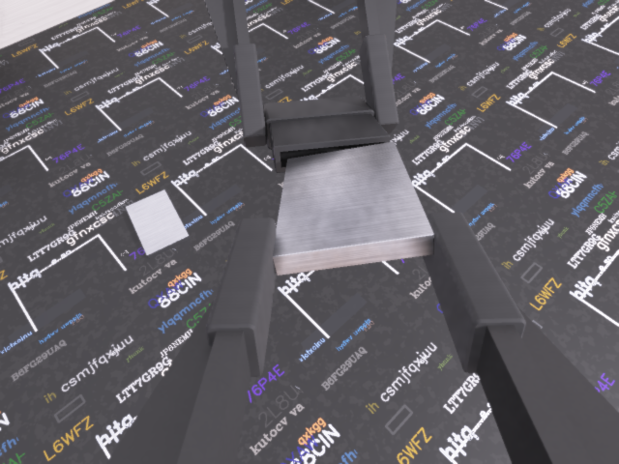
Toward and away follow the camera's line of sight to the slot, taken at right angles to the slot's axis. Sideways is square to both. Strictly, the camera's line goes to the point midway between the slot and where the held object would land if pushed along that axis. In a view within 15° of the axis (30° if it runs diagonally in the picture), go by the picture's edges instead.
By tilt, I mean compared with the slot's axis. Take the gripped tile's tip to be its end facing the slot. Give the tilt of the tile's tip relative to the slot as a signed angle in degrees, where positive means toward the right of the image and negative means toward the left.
+7.6°

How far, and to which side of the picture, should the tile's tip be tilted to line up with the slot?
7.6° to the left

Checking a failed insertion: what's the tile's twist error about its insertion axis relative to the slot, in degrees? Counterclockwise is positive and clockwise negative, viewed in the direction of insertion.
7.6°

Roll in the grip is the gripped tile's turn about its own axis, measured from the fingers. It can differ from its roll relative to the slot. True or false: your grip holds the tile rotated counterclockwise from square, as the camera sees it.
True

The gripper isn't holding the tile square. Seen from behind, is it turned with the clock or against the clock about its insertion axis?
It's turned against the clock.

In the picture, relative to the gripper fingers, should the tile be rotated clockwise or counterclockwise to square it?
It should be rotated clockwise.

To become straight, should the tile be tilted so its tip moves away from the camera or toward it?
It should be tilted so its tip moves toward the camera.

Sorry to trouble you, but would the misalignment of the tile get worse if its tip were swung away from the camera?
Yes

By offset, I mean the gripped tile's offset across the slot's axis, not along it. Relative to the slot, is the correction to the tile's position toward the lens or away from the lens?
Toward the lens

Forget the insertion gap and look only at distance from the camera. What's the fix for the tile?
Move it toward the camera.

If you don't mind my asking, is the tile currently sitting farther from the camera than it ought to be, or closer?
farther

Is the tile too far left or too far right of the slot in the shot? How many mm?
Right, 2 mm
